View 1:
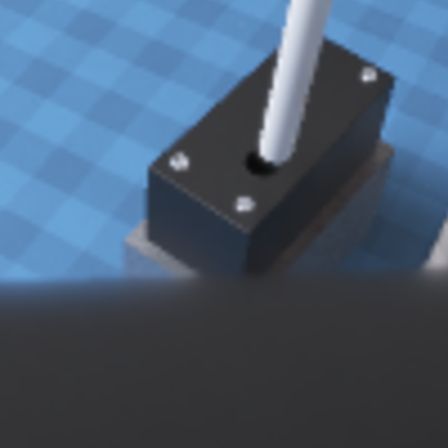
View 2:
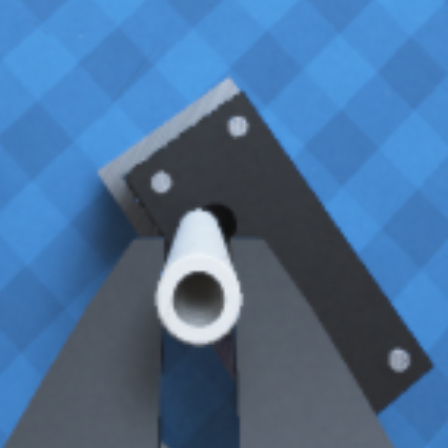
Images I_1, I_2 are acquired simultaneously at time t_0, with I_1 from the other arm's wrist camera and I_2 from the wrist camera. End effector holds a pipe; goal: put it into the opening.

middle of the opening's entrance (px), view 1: (262, 163)
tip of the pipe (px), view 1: (275, 148)
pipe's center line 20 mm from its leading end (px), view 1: (289, 95)
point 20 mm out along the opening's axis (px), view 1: (271, 107)
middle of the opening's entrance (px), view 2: (216, 225)
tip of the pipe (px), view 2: (198, 231)
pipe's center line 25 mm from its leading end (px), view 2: (198, 240)
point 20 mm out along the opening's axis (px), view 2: (228, 230)
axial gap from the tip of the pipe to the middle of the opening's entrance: 10.4 mm
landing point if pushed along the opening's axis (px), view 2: (193, 228)
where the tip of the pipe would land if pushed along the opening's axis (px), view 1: (271, 176)
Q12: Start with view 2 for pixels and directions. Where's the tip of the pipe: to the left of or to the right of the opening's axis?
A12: left
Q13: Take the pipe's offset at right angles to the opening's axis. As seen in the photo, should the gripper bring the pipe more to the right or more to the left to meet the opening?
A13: It should bring it more to the right.
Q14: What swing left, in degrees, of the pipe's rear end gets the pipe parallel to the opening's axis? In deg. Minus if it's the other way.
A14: -5
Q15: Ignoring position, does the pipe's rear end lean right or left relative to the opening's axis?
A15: left
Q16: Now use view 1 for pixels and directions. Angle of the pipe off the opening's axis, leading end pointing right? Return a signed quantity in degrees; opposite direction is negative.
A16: -3
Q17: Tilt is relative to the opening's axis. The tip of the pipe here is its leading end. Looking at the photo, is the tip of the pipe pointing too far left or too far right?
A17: It's pointing too far left.
